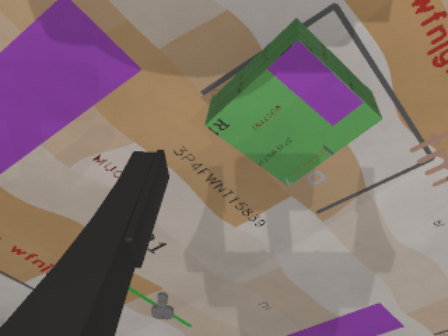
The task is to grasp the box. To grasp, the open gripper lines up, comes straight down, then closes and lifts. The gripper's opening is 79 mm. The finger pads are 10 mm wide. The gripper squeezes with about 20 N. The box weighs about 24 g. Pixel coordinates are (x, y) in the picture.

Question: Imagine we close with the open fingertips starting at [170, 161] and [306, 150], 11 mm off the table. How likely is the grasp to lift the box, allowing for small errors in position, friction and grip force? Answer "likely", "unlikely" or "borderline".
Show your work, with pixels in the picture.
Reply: Way in: a finger hits the box at [310, 159].
Answer: unlikely
